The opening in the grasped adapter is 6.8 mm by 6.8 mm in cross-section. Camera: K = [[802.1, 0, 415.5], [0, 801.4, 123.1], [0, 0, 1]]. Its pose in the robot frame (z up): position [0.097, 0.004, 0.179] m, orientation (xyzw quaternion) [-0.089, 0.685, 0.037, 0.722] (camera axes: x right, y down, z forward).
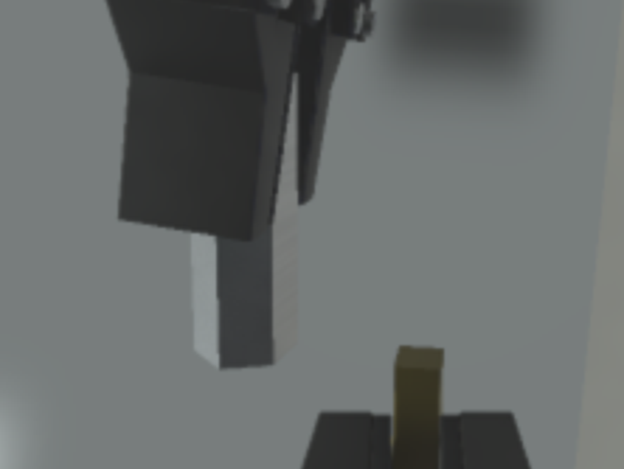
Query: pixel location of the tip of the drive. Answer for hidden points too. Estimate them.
(419, 357)

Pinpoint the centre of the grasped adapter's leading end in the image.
(247, 348)

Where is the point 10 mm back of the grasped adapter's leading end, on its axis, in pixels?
(245, 279)

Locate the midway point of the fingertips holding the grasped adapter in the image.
(229, 206)

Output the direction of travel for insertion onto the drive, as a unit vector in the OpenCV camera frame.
[-0.02, 0.98, 0.18]

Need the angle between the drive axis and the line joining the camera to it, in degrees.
64

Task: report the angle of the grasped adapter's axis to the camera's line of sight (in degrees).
64

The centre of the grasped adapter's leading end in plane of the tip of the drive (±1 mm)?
yes

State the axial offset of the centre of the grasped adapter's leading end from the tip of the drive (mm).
0

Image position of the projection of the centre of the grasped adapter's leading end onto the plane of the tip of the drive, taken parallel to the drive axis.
(247, 349)

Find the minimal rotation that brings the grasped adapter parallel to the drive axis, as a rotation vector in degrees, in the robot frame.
[0, 0, 0]

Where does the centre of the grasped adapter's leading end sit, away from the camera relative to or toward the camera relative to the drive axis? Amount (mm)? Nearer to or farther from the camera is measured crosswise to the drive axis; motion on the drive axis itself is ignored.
4 mm away

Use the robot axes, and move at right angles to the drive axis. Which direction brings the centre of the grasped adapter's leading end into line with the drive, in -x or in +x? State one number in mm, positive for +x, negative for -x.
0

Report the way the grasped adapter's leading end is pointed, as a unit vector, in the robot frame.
[0.00, 1.00, -0.05]

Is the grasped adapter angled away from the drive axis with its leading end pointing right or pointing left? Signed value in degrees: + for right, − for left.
0

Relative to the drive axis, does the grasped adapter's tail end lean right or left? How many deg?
0°

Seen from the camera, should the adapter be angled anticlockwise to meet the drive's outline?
Yes

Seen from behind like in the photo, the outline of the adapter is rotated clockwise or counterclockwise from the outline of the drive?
clockwise

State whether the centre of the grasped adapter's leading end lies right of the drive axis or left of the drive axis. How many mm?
24 mm left
